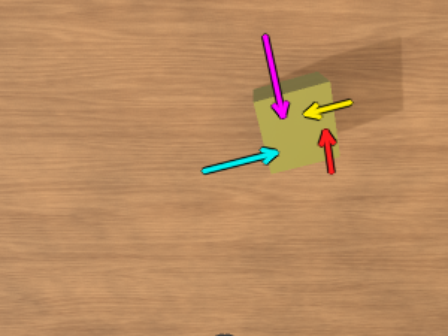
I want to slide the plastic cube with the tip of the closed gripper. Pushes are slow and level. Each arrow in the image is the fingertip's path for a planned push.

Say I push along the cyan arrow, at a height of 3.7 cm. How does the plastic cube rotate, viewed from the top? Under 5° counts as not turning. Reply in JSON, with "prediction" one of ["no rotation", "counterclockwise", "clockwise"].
{"prediction": "counterclockwise"}
